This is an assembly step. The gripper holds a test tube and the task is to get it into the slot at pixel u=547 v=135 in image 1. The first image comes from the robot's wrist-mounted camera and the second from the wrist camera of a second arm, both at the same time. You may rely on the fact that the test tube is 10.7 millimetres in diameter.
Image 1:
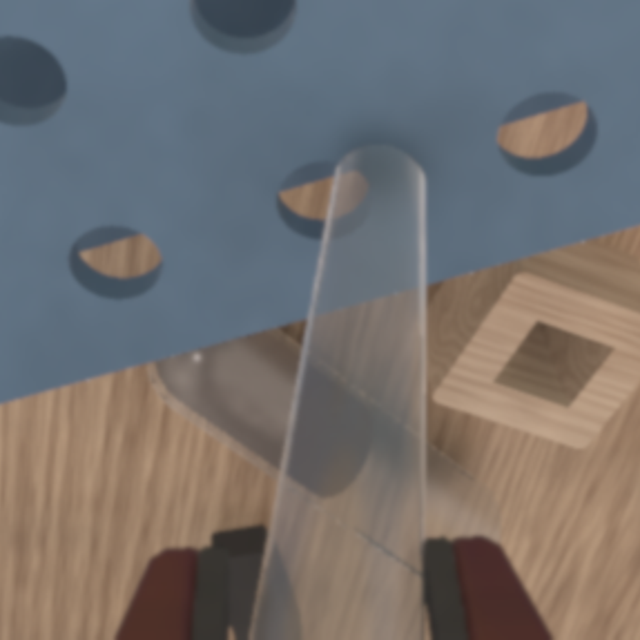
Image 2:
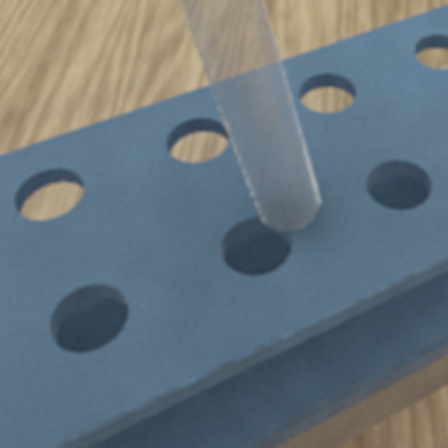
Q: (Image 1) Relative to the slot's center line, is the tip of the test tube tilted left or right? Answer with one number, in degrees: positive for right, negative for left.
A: 7
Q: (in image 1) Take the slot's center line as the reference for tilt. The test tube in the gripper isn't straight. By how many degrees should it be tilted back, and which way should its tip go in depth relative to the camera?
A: 6°, tip toward the camera
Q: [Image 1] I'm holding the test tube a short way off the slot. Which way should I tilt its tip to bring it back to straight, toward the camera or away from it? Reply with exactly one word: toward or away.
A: toward
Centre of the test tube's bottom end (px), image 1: (380, 180)
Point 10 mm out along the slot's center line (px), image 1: (574, 187)
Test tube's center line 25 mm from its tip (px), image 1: (365, 333)
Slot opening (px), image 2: (399, 184)
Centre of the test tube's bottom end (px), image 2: (290, 208)
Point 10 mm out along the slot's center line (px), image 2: (402, 146)
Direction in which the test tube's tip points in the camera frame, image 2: [0.16, 0.72, 0.67]
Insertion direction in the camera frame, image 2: [0.00, 0.71, 0.71]
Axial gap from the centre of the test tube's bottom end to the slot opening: 2.5 mm
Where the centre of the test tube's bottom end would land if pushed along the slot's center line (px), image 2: (291, 217)
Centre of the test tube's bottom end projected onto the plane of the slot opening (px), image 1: (377, 167)
